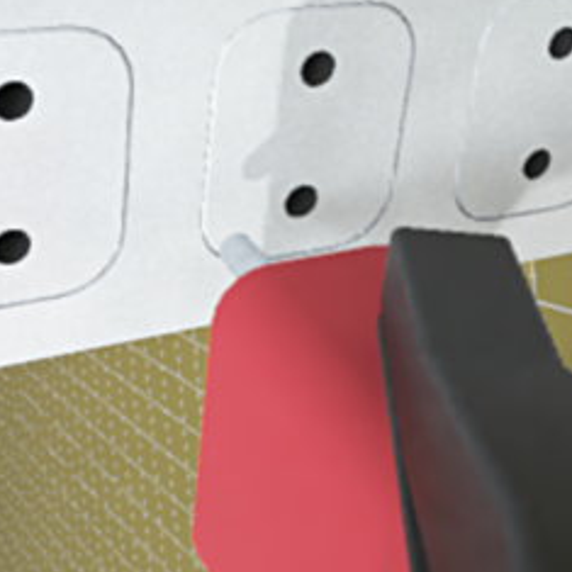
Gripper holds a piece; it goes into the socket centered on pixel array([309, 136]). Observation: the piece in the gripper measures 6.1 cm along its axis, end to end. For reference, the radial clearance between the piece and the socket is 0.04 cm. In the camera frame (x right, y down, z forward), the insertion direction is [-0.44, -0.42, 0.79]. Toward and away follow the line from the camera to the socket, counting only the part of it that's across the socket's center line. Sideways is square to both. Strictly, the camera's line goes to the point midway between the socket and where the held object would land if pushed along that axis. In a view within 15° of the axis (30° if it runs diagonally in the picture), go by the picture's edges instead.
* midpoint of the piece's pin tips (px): (227, 312)
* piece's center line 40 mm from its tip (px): (396, 533)
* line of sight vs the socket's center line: 40 deg
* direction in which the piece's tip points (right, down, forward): [-0.44, -0.42, 0.80]
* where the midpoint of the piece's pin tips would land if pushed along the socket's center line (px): (198, 274)
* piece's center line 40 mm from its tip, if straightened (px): (396, 534)
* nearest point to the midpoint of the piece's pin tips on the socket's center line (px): (343, 168)

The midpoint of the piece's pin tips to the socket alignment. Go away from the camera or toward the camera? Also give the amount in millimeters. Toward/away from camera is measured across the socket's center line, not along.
toward, 4.7 mm

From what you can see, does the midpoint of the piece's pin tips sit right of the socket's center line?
no

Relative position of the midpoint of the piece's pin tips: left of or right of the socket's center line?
left
